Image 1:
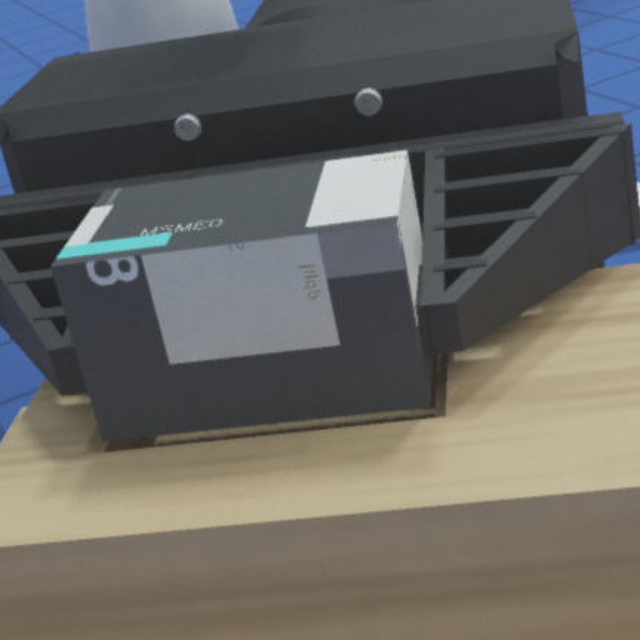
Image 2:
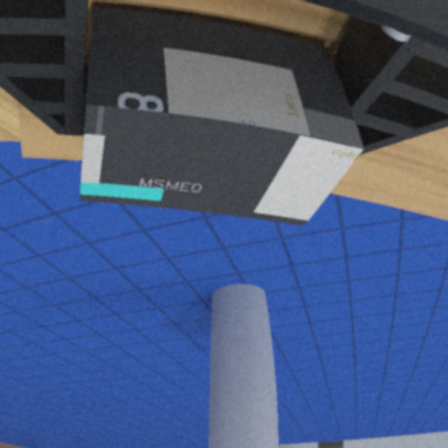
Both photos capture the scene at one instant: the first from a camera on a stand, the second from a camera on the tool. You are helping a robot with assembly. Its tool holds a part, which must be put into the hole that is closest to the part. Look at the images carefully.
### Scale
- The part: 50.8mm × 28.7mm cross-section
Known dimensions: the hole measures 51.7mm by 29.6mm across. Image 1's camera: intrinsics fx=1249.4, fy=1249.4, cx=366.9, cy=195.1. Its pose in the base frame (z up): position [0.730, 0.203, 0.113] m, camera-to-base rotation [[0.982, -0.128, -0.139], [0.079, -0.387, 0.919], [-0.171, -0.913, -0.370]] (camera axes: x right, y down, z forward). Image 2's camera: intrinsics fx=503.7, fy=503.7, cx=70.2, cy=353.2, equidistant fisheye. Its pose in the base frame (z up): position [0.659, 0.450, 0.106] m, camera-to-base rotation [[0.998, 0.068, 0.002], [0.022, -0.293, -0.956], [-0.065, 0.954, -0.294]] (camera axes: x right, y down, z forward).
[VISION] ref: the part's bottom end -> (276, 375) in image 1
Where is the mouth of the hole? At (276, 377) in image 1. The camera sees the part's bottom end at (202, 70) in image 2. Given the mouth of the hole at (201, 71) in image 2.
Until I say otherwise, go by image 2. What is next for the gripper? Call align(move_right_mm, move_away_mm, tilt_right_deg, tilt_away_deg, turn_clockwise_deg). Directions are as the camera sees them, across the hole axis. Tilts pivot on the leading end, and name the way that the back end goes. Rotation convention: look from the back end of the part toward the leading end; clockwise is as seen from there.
align(-0.1, 0.3, 0, 0, 0)
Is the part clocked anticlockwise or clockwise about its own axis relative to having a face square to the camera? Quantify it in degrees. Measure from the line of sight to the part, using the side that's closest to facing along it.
clockwise, 19°
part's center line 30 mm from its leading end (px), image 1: (238, 206)
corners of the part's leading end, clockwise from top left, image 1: (147, 348), (435, 315), (429, 407), (102, 441)
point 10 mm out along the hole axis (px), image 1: (264, 323)
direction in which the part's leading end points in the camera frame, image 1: [0.17, 0.91, 0.37]
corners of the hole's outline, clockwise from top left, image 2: (90, 5), (329, 46), (284, 129), (84, 103)
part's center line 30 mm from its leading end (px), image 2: (215, 171)
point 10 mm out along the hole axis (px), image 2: (205, 100)
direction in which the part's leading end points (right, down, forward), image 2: [0.06, -0.95, 0.29]
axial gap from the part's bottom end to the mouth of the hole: 0 mm
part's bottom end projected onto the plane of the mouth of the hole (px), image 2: (202, 70)
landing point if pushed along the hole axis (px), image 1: (277, 376)
